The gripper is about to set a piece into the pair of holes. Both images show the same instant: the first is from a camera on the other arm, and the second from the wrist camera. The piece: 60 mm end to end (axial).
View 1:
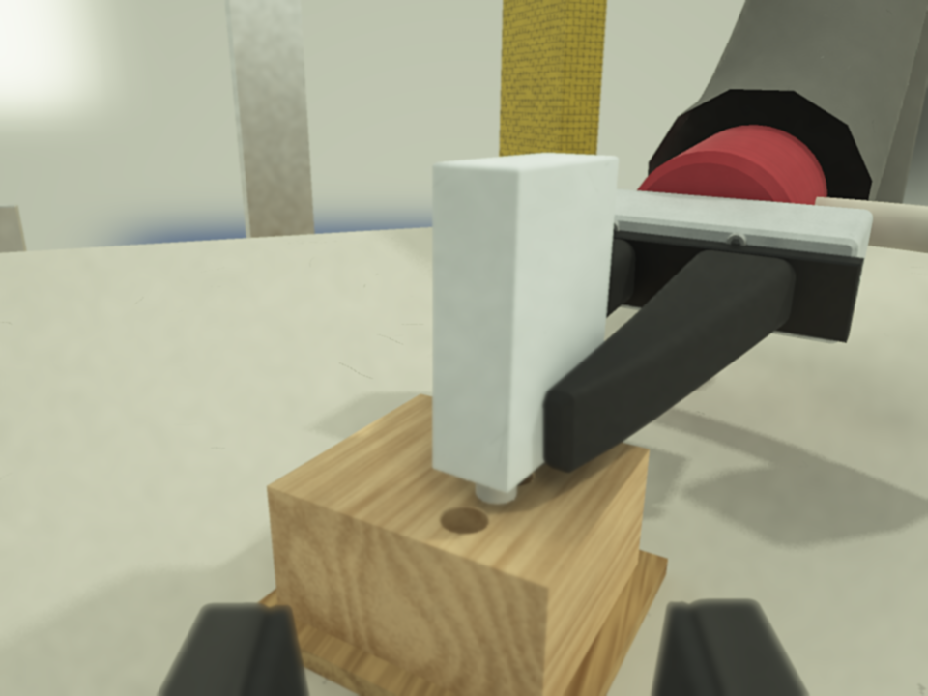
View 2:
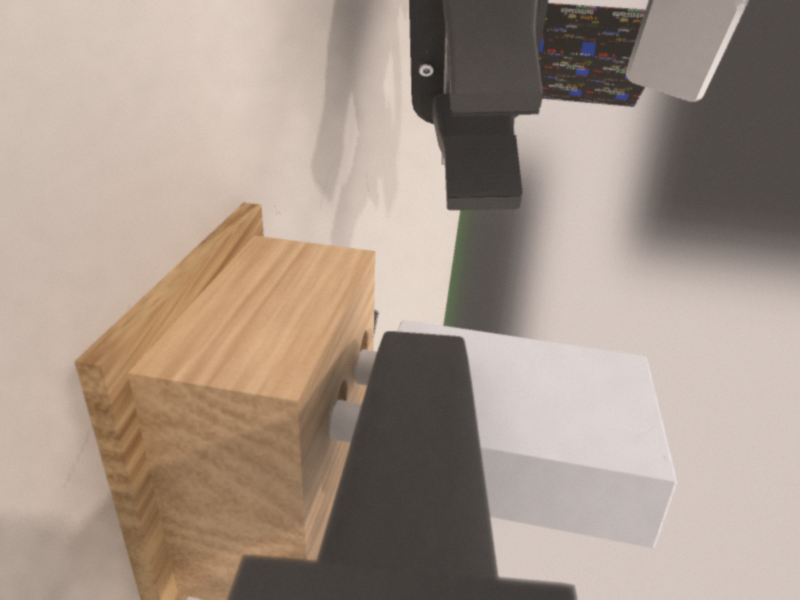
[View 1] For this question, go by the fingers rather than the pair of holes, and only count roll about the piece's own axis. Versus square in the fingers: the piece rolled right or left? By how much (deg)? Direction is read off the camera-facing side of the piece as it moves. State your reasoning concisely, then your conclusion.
Across its tip, its midline runs from (504, 470) to (537, 480)
Square in the fingers, that would run from (504, 470) to (537, 480)
So it's rolled about 0°
Final answer: 0°

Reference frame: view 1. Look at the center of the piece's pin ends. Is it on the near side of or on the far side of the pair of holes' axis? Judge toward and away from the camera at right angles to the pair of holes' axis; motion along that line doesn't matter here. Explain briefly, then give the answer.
View 1: tip at (520, 475), pair of holes at (489, 495)
View 2: tip at (345, 391), pair of holes at (353, 372)
Let g be the gap along the axis, d the offset away from view 1's camera, and s the offset to the right in view 1
s ≈ 5.7 mm
In view 1 it looks 4.1 mm out along the axis: 0.86 g + 0.51 d - 0.01 s = 4.1
In view 2 it looks 3.9 mm across the axis (down is positive): 0.91 d - 0.42 s = 3.9
Solving: g = 0.7 mm, d = 6.9 mm
Final answer: far side

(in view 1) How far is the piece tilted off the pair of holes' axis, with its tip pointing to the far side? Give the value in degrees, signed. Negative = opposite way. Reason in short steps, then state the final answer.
If it were straight, the piece would be seen about 61° from end-on
It's seen about 61° from end-on
Its rear end leans 61 - 61 = 0°
Final answer: 0

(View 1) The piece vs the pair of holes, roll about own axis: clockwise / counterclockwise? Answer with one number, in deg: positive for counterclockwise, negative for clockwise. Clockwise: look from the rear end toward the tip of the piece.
-3
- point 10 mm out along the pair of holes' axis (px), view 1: (490, 447)
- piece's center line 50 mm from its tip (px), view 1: (531, 217)
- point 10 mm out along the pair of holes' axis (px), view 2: (398, 379)
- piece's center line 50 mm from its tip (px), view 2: (597, 433)
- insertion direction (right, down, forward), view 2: [-0.98, -0.14, 0.15]
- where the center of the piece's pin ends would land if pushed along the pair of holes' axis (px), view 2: (342, 390)
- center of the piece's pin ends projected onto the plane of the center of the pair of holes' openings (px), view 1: (520, 478)
